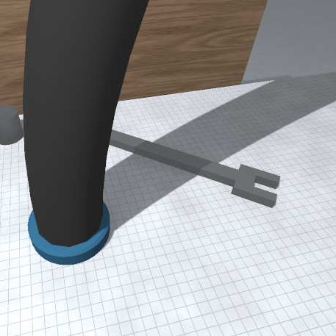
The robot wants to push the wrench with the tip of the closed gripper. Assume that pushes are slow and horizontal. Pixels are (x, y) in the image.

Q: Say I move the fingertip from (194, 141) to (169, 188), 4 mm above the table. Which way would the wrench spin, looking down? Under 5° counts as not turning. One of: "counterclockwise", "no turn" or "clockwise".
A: counterclockwise
